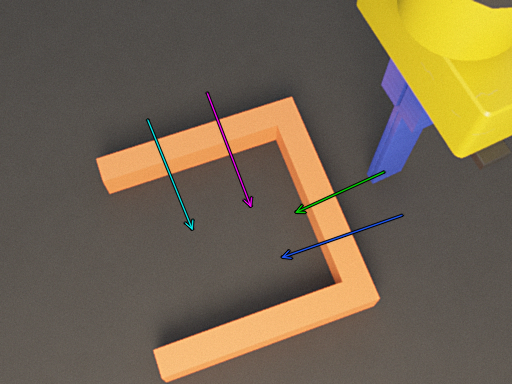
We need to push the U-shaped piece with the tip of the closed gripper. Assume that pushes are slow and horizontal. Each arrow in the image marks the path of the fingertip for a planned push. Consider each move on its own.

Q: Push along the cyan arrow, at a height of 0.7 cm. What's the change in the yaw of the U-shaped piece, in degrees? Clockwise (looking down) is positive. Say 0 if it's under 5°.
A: -18

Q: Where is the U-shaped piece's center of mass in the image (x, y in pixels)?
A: (258, 222)

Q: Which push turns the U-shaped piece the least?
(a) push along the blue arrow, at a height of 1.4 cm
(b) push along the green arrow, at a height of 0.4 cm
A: (b)
